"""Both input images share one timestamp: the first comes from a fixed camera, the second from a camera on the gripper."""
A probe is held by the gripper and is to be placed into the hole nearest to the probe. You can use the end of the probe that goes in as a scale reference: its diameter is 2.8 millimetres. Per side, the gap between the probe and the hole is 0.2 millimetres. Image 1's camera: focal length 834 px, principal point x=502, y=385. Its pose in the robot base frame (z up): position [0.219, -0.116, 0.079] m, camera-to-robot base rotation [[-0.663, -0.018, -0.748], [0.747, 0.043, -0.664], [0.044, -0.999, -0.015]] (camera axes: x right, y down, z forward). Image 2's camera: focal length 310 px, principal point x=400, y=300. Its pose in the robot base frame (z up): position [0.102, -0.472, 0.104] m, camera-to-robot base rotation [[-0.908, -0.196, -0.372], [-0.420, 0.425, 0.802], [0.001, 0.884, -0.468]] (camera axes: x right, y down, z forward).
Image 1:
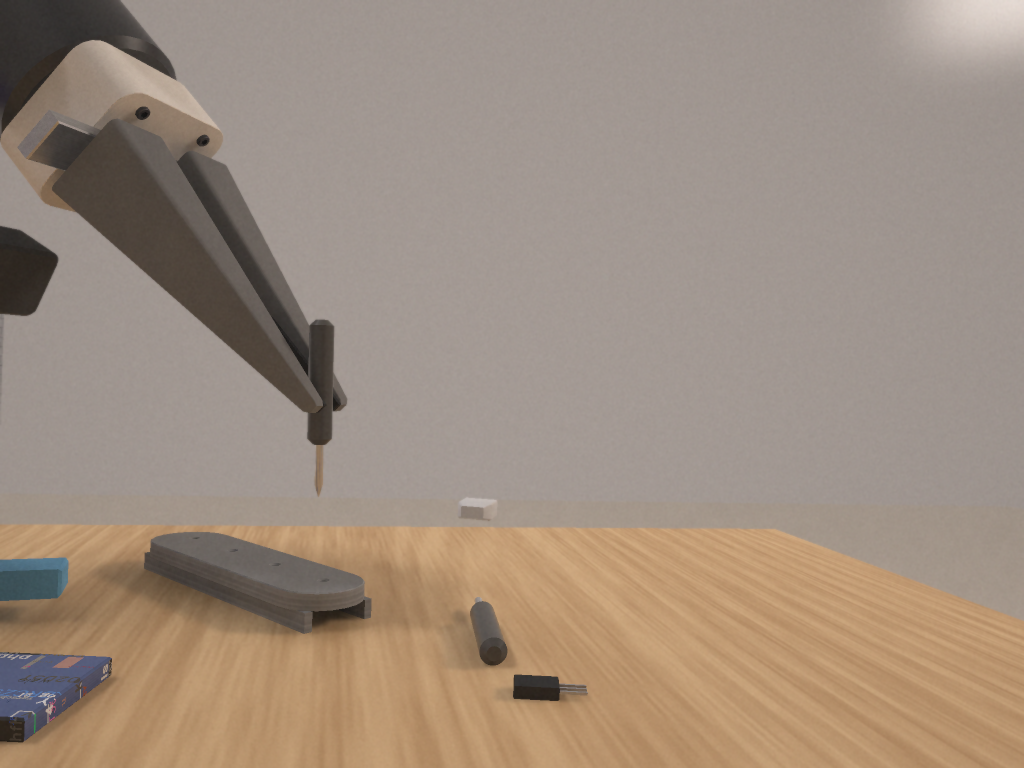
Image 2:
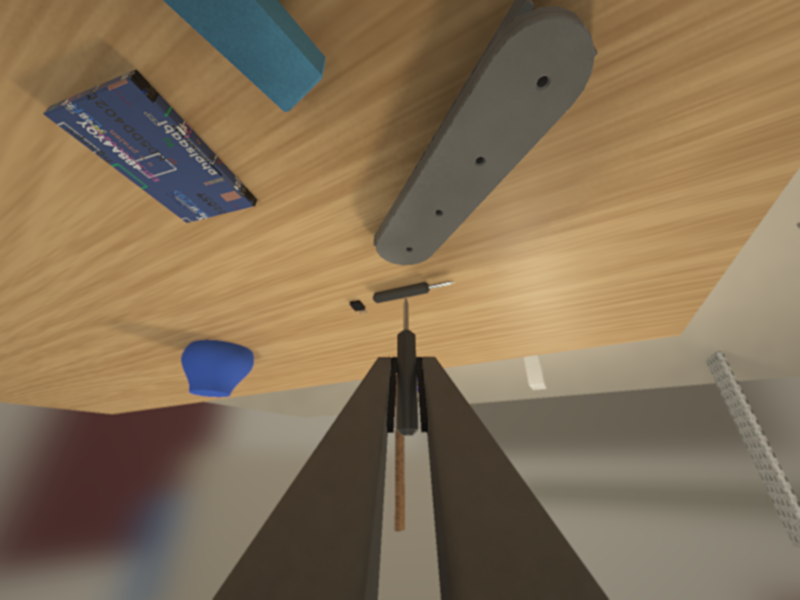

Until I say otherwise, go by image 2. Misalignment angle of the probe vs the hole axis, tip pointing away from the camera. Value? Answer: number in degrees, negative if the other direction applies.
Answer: 1
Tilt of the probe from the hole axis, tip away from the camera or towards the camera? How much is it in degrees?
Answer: Away, 1°
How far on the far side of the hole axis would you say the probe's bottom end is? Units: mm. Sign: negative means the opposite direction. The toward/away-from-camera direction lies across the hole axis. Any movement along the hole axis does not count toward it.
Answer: -2.1
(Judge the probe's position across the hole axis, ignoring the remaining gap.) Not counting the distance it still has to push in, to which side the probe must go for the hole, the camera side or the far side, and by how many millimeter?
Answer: To the far side, 2.1 mm.
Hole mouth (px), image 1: x=323, y=580
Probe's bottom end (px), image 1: x=318, y=496
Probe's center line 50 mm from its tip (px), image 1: x=321, y=352
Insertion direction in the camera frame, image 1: [-0.04, 1.00, 0.01]
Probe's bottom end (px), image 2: x=405, y=296
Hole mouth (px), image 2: x=409, y=249
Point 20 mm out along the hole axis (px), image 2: x=409, y=282
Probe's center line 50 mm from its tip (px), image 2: x=407, y=404
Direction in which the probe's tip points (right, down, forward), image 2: [0.00, -0.87, 0.49]
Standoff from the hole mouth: 29.3 mm
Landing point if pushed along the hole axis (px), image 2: x=405, y=247
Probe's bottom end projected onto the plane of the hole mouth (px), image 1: x=315, y=580
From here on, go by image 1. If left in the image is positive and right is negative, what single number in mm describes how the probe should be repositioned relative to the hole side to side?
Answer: -2.8 mm
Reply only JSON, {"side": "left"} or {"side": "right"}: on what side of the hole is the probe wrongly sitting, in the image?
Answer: {"side": "left"}
